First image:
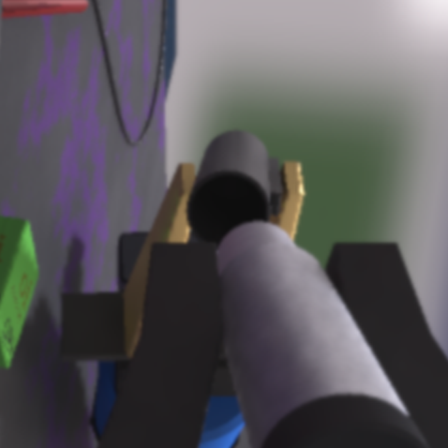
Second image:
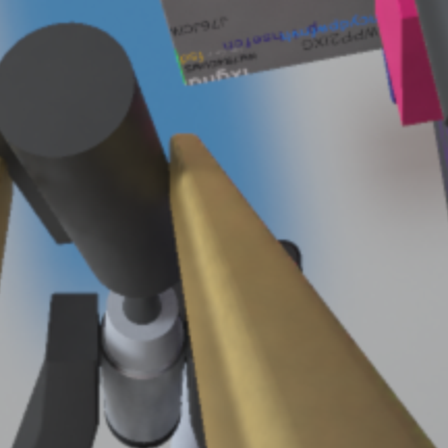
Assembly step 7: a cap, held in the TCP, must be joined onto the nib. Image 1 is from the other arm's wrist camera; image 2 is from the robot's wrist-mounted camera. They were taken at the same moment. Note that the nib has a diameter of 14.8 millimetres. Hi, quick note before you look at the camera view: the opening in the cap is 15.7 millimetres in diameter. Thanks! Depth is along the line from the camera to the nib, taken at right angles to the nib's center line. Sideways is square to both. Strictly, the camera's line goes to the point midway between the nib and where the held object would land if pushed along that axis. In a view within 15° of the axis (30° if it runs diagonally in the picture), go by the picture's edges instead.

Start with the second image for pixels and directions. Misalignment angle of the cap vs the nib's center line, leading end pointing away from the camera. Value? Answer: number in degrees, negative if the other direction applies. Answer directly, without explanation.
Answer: +5
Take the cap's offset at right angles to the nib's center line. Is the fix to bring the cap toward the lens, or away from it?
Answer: Away from the lens, 4 mm.
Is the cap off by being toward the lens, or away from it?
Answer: Toward the lens, 4 mm.
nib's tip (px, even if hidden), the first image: (247, 239)
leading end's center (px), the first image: (227, 212)
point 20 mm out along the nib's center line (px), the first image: (232, 203)
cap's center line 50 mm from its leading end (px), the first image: (234, 168)
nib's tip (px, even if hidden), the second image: (141, 285)
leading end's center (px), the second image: (140, 244)
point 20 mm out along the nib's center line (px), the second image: (141, 239)
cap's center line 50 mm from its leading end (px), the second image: (74, 114)
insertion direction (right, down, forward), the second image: [0.04, 0.57, 0.82]
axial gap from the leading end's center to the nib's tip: 28 mm
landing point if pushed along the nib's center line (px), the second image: (141, 308)
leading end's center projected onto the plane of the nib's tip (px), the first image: (246, 261)
